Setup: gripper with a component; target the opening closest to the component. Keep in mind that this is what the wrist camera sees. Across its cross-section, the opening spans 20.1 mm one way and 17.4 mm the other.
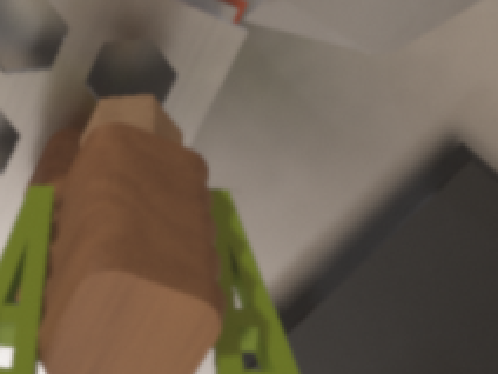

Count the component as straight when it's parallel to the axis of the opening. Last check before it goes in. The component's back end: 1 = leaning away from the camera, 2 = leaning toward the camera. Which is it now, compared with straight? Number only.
1
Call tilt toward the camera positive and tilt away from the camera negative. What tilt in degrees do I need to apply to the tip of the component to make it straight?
-8°
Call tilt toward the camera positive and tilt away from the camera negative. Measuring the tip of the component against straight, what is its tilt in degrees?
+8°
